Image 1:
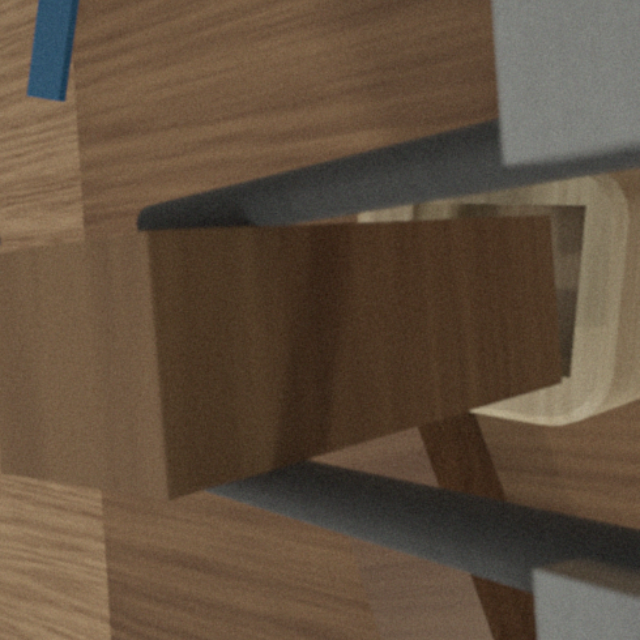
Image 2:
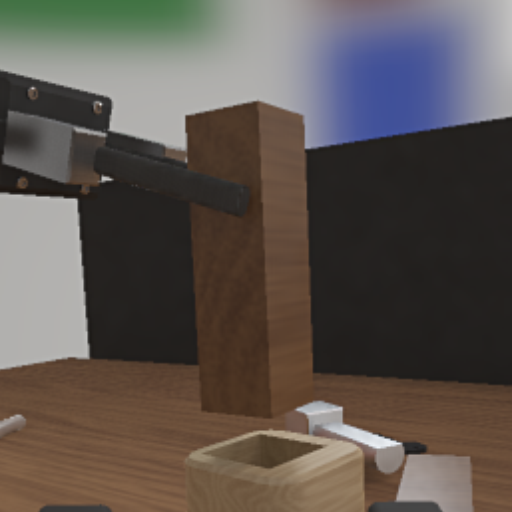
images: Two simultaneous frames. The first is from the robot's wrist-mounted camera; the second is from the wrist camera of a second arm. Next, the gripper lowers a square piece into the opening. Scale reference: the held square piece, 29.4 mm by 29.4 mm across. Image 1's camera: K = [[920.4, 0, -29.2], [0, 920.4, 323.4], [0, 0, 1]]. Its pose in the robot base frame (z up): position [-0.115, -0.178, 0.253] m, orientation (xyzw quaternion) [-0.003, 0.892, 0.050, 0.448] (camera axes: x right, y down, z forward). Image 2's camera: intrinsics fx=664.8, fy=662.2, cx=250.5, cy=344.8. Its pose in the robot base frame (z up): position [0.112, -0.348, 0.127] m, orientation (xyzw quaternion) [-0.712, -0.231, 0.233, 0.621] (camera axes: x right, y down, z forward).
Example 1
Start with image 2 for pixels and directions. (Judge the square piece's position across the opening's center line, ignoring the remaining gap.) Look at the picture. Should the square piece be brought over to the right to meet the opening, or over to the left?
right

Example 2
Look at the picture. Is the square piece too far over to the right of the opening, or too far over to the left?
left

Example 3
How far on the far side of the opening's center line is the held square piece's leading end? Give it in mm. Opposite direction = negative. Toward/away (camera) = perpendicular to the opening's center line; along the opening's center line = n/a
+4

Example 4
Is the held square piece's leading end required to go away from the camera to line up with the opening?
No

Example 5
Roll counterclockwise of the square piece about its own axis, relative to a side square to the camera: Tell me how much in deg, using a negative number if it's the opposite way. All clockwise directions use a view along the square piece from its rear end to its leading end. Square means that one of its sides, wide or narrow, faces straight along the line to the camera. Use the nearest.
-33

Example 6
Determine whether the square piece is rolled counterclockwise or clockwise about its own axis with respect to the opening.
Counterclockwise

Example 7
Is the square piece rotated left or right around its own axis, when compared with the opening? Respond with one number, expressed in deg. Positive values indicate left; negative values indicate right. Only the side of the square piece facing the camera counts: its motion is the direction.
-8
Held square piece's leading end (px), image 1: [469, 303]
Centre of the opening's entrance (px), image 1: [487, 285]
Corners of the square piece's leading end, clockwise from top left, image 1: [388, 233], [550, 214], [562, 383], [399, 380]
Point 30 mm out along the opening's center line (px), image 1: [409, 296]
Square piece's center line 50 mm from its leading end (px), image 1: [314, 327]
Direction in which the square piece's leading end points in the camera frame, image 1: [0.80, -0.09, 0.59]
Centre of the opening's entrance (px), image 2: [264, 449]
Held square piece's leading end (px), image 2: [258, 406]
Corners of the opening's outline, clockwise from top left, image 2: [200, 453], [260, 433], [327, 446], [269, 469]
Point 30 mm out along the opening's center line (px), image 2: [260, 367]
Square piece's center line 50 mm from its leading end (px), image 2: [252, 267]
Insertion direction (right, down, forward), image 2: [0.05, 0.99, 0.12]
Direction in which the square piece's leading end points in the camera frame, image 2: [0.05, 0.99, 0.12]
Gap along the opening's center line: 15 mm
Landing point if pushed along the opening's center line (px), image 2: [260, 446]
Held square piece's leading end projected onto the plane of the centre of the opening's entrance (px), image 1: [506, 297]

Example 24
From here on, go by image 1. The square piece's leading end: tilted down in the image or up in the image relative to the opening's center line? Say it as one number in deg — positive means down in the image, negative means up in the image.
0
